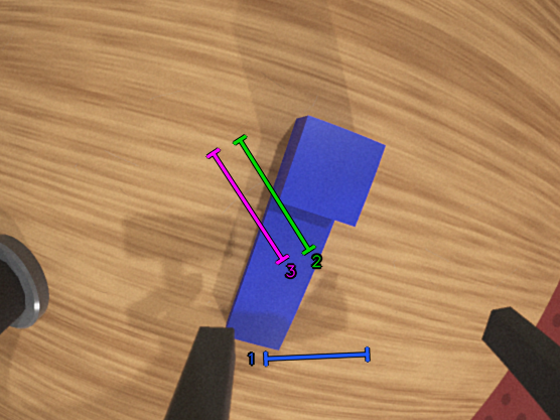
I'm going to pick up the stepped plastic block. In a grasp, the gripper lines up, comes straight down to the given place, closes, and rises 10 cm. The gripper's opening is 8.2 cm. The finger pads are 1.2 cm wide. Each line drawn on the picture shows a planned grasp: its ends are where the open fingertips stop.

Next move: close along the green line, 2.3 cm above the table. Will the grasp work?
No.
